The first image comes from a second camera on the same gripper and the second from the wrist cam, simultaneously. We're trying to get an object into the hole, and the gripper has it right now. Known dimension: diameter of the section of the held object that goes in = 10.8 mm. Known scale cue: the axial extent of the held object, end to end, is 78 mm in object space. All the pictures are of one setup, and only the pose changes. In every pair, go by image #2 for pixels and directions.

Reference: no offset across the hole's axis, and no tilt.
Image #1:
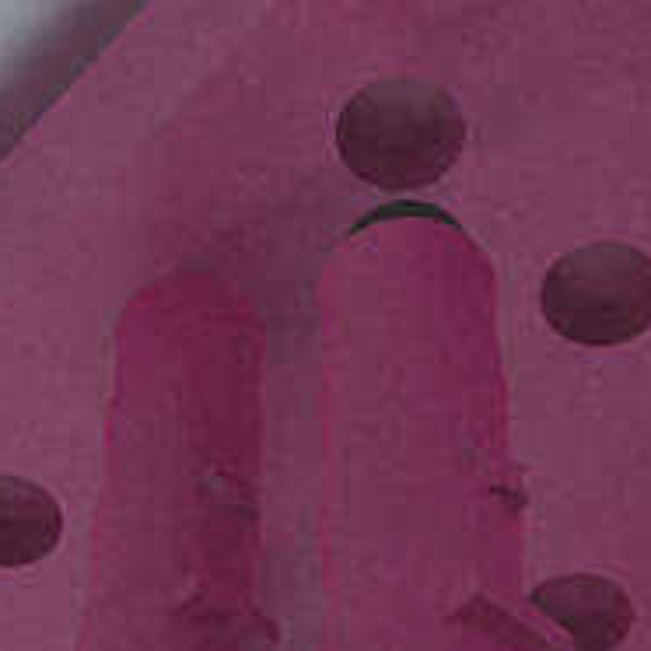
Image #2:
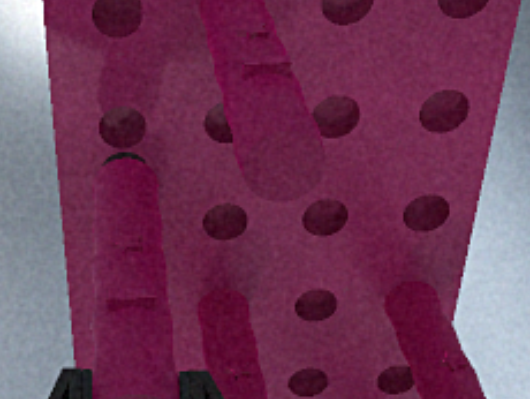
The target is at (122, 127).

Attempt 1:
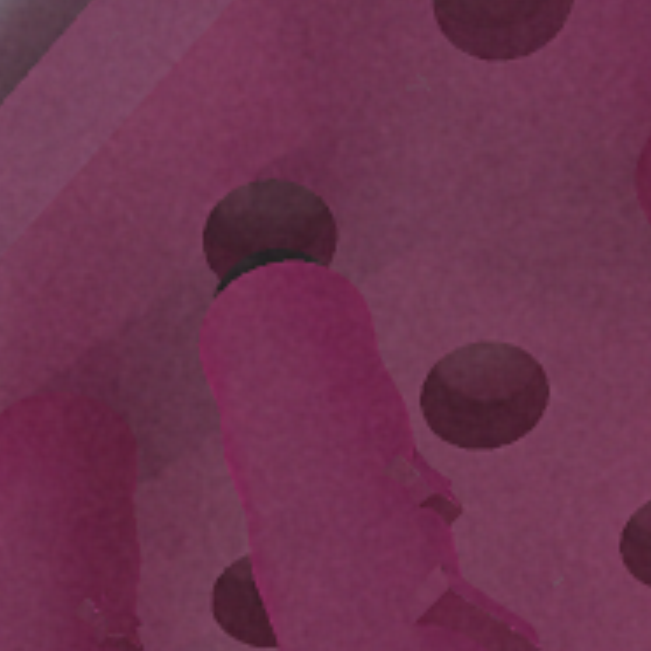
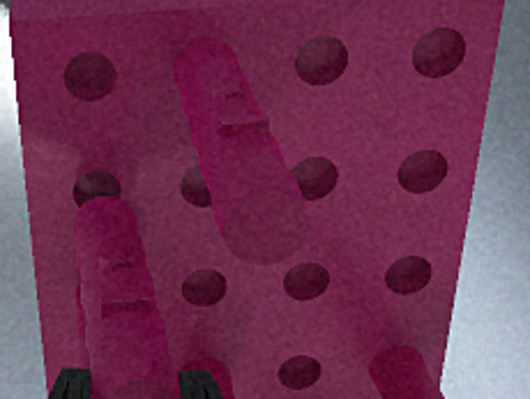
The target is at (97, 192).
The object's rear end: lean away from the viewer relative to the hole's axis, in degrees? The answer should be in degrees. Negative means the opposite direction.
-4.9

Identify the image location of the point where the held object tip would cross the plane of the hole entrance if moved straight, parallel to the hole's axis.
(101, 197)

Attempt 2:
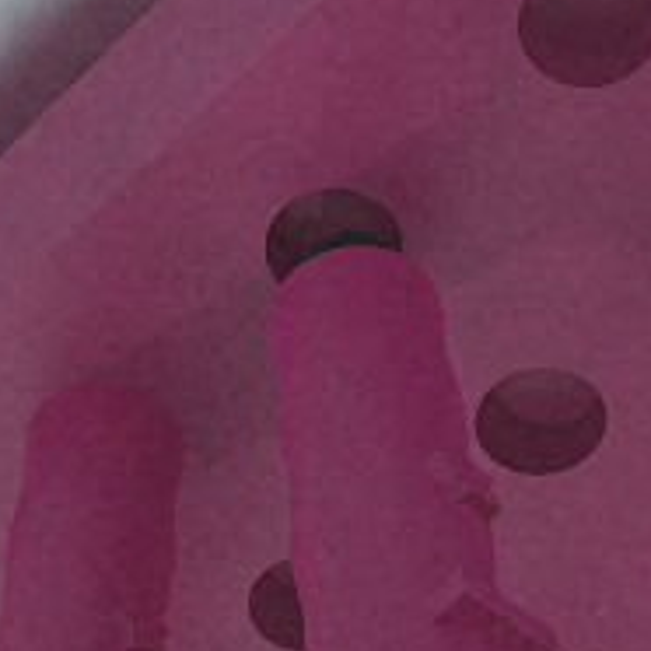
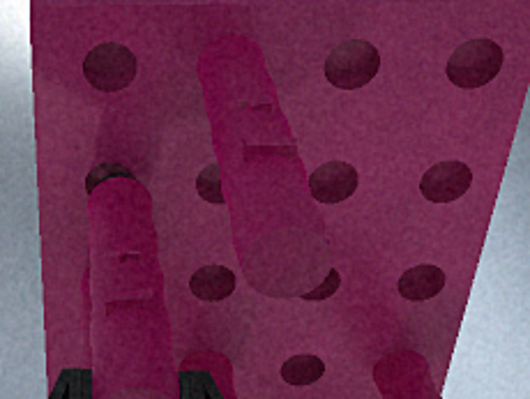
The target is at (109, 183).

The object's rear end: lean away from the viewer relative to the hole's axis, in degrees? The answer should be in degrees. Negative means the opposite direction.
-4.7

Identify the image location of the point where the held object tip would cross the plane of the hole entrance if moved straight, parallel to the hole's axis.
(118, 184)

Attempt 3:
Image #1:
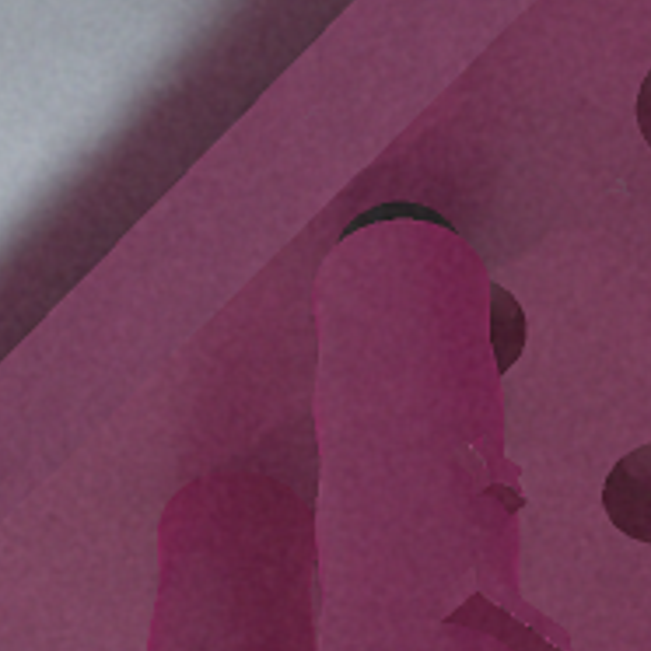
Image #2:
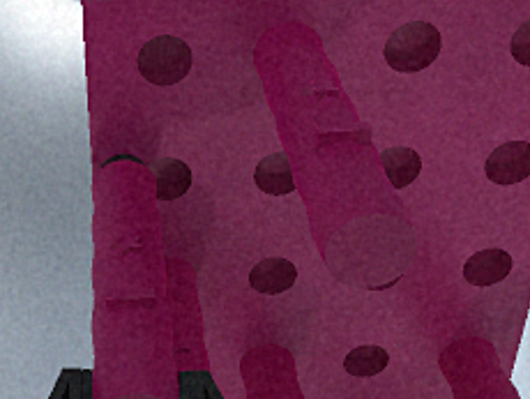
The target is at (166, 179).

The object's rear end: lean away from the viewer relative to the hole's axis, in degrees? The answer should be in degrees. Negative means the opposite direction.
-0.5

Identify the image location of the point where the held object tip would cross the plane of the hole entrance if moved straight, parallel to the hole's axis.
(123, 169)
